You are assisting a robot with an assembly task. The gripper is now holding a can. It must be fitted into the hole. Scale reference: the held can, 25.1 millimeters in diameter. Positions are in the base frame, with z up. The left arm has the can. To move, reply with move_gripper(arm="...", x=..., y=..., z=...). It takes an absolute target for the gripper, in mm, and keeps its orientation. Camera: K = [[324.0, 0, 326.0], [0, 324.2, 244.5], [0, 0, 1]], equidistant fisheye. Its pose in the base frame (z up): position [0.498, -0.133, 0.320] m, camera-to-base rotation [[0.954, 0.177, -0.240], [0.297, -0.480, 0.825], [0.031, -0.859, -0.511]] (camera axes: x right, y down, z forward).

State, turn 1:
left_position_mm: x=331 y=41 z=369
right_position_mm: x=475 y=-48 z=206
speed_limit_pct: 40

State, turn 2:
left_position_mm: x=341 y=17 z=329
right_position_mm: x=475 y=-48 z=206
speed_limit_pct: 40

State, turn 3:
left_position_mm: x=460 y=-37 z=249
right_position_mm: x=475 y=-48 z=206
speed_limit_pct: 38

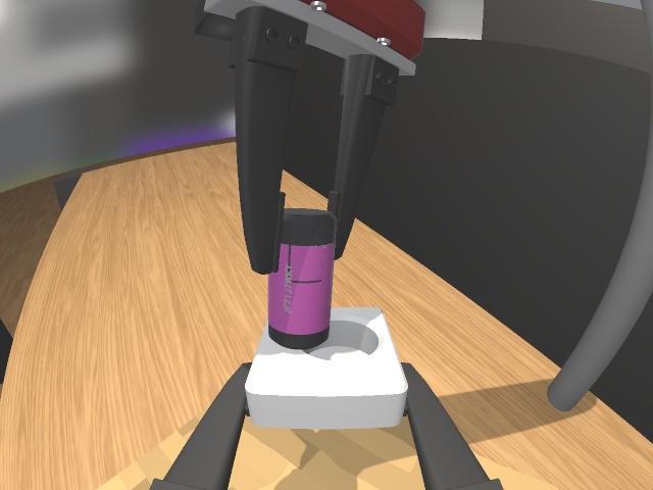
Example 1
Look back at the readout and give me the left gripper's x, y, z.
x=460 y=-37 z=249
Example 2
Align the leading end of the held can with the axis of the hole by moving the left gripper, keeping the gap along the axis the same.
move_gripper(arm="left", x=475, y=-29, z=249)
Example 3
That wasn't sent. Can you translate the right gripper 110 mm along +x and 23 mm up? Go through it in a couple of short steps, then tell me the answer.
Now at x=475 y=-48 z=206
Move by x=110 y=0 z=23
x: 475 + 110 = 585
y: -48 + 0 = -48
z: 206 + 23 = 229
=> move_gripper(arm="right", x=585, y=-48, z=229)
